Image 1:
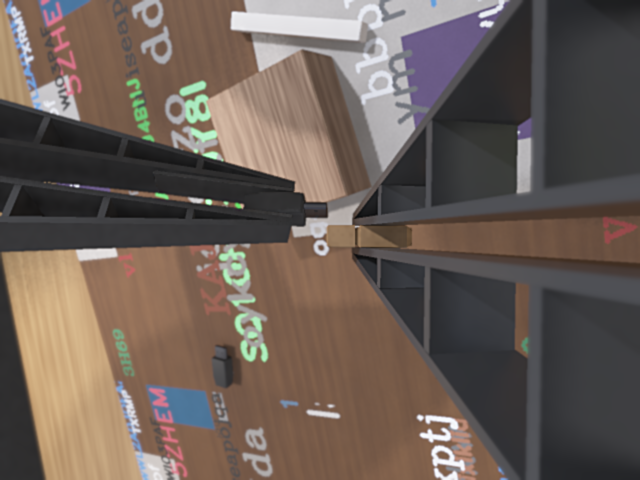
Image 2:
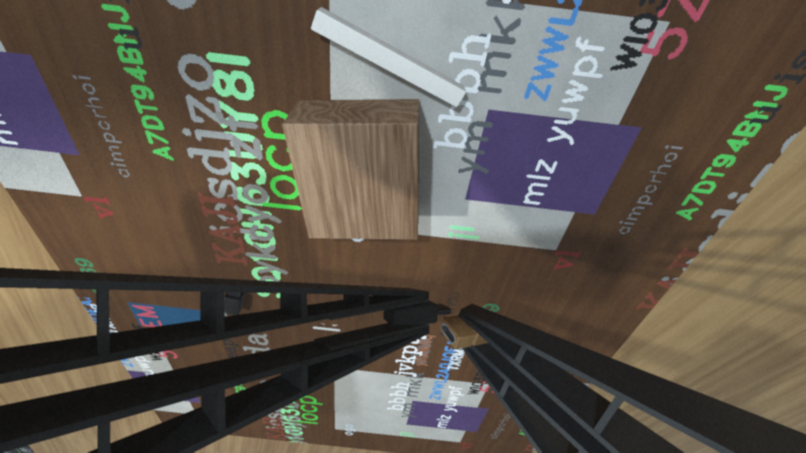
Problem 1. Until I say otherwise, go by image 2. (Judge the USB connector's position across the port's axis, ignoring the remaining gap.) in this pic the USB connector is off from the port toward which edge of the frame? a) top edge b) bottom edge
a
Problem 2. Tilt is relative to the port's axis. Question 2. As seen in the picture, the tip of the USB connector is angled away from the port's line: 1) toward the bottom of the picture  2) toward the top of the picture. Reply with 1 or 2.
1
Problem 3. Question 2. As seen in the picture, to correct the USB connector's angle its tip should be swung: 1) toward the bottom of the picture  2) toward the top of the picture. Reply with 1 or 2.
2
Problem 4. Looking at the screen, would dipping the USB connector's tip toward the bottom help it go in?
No
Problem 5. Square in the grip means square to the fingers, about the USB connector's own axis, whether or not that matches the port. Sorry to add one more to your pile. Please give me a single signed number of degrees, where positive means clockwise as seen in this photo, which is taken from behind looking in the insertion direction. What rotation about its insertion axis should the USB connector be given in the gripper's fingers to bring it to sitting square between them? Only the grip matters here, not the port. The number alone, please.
-5
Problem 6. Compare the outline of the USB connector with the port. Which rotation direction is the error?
Counterclockwise
